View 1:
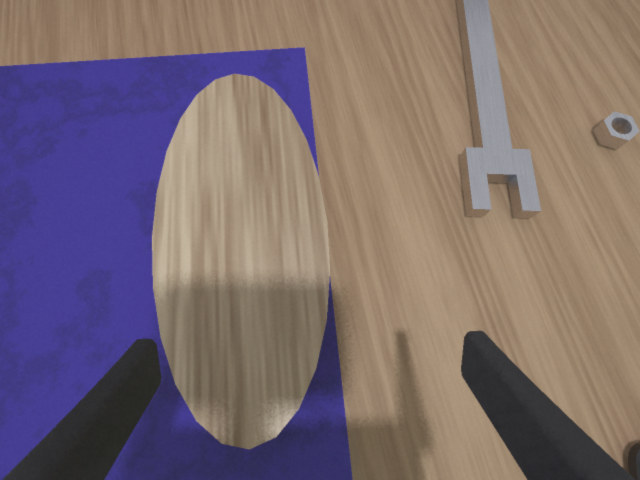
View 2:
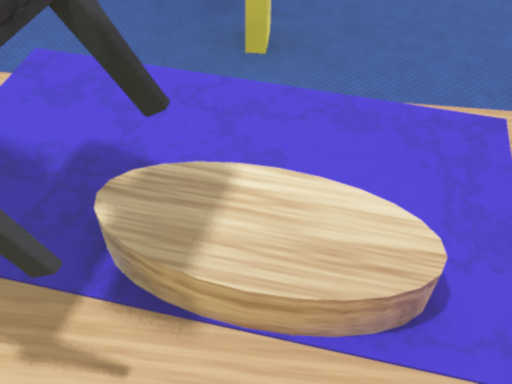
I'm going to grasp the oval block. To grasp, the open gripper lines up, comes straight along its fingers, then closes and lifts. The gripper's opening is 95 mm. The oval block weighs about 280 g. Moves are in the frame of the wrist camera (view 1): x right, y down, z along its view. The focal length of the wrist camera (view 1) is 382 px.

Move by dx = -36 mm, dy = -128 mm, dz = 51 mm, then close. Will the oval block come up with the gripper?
No

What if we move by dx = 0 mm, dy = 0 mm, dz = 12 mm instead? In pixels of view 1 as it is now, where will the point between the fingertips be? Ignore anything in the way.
[313, 346]

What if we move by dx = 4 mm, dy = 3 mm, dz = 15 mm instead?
[325, 353]
